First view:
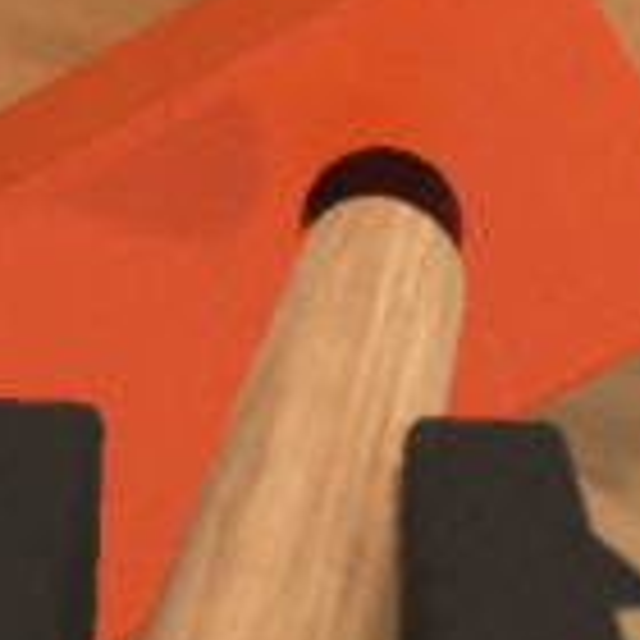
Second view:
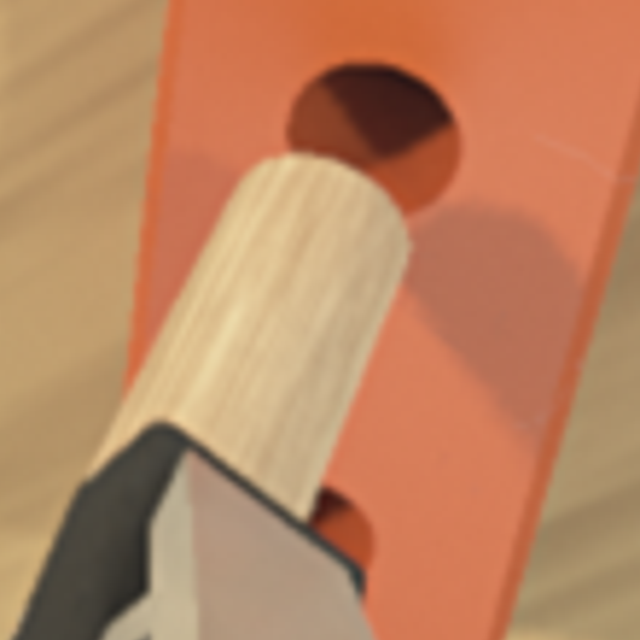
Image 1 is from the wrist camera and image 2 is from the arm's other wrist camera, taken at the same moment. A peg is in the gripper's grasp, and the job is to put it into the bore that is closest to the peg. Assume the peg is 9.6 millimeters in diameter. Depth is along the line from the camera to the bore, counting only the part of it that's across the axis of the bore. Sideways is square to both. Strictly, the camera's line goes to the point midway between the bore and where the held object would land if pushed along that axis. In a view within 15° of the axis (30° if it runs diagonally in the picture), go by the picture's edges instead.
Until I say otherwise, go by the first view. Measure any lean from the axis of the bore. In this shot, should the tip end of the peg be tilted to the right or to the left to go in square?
It should be tilted to the left.

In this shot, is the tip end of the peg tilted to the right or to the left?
It's tilted to the right.

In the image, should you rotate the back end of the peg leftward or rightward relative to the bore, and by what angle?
Rightward, 10°

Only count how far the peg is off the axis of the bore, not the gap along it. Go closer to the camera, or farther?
Farther.
